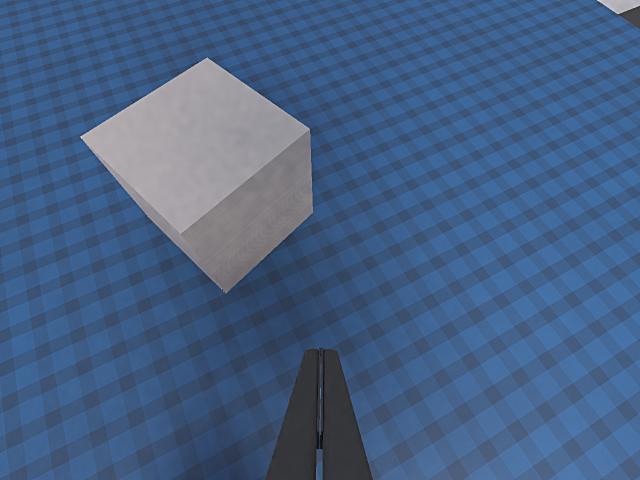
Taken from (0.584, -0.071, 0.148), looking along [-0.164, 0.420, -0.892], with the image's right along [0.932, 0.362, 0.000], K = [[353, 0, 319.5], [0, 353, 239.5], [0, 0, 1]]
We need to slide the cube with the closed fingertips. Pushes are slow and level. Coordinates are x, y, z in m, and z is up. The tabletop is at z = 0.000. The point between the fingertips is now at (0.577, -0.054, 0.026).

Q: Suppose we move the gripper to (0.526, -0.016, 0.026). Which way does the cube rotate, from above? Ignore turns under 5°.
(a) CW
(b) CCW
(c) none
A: c

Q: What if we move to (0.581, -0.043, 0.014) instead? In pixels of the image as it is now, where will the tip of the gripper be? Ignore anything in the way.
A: (340, 334)
